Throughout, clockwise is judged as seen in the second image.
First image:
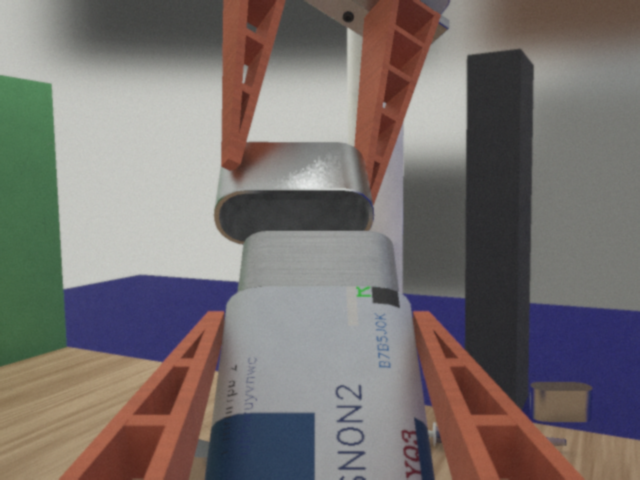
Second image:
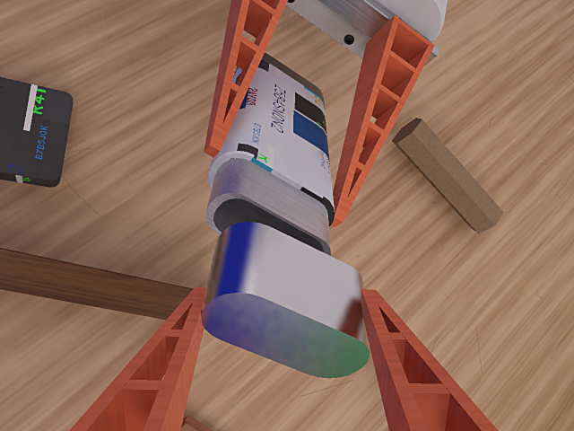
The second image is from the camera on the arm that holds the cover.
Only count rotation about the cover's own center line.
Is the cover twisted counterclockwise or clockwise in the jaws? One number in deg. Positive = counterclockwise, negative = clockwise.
-31
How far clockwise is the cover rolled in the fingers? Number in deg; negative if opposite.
31
